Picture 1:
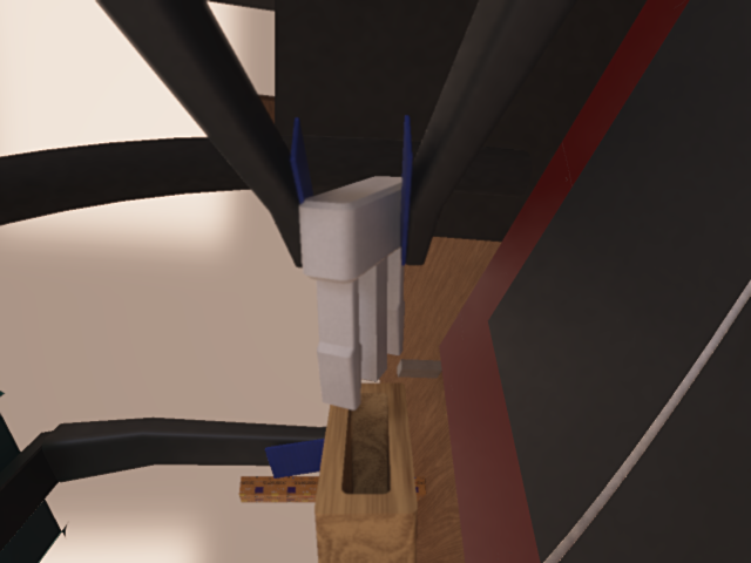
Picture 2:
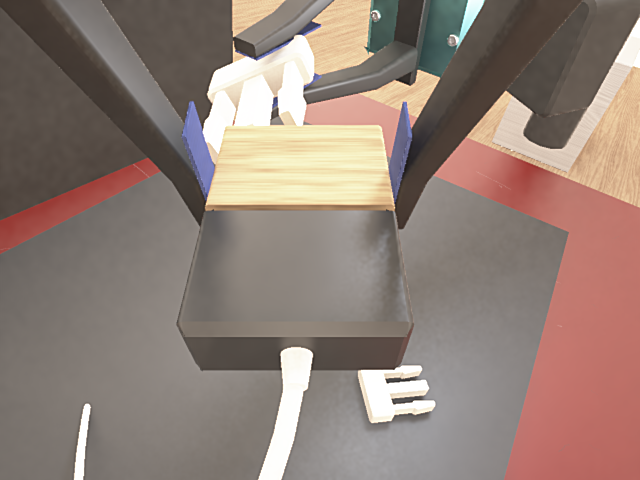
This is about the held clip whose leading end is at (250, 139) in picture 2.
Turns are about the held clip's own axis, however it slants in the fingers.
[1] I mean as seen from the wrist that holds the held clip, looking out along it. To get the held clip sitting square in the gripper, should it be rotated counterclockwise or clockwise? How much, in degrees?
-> 23 degrees counterclockwise

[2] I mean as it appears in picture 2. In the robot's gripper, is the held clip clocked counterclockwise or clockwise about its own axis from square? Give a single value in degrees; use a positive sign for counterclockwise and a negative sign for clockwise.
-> 23

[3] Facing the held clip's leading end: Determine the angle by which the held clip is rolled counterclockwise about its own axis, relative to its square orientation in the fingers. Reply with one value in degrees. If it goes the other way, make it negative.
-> 23

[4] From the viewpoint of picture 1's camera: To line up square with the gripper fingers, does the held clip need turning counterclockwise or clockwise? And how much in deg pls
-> 23 degrees counterclockwise
